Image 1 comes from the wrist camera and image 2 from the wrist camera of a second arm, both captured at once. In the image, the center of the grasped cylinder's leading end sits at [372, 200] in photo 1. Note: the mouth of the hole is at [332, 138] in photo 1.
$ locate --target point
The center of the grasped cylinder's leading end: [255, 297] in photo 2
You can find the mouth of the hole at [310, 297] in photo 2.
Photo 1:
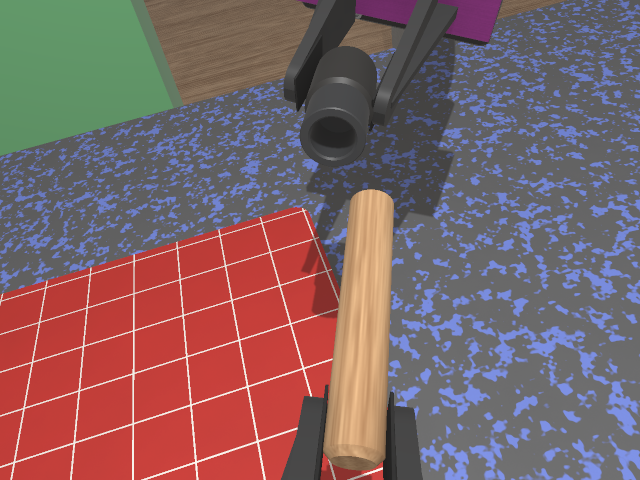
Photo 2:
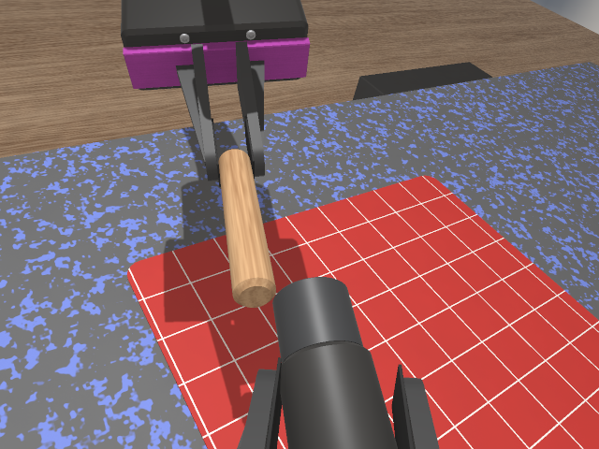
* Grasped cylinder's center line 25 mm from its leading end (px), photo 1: [368, 258]
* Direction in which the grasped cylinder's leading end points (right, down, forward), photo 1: [0.12, -0.77, 0.63]
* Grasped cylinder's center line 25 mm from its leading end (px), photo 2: [247, 247]
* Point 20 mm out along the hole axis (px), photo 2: [299, 245]
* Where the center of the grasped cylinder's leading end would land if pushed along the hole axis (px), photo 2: [259, 328]
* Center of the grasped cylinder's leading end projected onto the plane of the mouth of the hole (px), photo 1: [373, 181]
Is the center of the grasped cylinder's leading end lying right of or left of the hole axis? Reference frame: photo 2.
Left
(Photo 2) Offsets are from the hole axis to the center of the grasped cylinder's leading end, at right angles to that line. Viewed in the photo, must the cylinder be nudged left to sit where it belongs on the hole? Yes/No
No
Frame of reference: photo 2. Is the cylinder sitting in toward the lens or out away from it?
out
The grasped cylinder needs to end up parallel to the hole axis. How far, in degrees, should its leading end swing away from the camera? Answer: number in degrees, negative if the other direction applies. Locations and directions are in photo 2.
10
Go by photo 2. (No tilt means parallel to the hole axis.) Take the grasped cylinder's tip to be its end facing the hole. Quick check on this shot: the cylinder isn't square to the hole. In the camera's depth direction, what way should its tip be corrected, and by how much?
Away from the camera, 10°
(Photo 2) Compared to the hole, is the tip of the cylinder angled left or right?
Right.
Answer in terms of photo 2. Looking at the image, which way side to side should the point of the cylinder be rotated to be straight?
Left
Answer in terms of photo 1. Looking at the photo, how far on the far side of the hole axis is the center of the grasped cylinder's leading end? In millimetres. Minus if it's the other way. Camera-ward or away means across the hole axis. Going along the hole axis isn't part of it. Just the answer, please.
15
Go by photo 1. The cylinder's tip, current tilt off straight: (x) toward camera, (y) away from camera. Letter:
x
